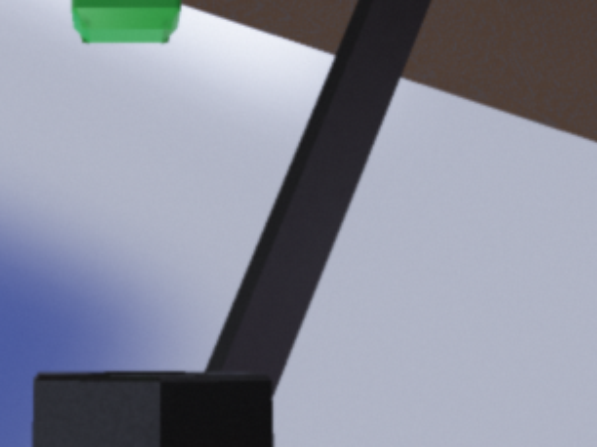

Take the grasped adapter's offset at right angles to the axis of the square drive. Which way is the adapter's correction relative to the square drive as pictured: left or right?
Left

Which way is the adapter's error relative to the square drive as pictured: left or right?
Right

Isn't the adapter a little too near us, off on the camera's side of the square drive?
No

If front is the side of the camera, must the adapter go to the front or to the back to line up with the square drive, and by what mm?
To the front, 1.0 mm.

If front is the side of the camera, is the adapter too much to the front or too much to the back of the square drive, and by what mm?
Too much to the back, 1.0 mm.
